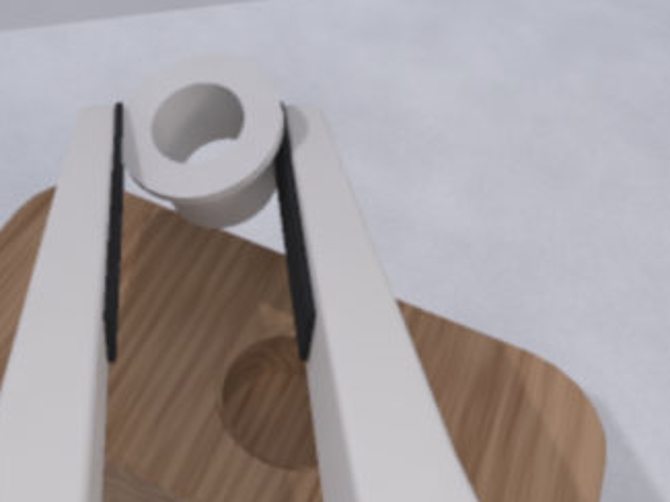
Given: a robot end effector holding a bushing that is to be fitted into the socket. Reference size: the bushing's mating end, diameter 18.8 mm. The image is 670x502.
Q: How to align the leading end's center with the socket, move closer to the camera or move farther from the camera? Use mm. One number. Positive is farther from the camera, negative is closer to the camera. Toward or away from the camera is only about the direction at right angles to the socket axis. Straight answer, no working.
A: -34
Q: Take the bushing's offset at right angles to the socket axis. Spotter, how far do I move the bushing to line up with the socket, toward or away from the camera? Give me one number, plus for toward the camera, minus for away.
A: +34 mm
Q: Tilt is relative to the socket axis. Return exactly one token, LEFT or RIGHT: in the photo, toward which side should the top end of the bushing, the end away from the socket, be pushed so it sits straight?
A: RIGHT
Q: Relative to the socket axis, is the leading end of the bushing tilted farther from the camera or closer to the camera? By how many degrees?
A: farther, 15°
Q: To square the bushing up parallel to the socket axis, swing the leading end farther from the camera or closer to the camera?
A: closer
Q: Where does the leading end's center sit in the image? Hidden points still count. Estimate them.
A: [222, 176]
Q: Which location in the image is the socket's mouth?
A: [294, 392]
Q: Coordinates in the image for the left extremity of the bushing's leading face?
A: [168, 177]
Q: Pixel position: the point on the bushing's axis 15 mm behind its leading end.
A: [199, 127]
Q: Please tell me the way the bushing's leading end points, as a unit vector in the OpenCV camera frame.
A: [0.27, 0.57, 0.78]
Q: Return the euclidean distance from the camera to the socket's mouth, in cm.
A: 13.0 cm
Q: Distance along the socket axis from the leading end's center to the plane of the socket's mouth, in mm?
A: 5 mm
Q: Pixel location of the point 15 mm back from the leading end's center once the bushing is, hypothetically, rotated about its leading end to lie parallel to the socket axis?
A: [226, 108]
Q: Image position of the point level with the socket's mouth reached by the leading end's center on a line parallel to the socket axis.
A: [221, 197]
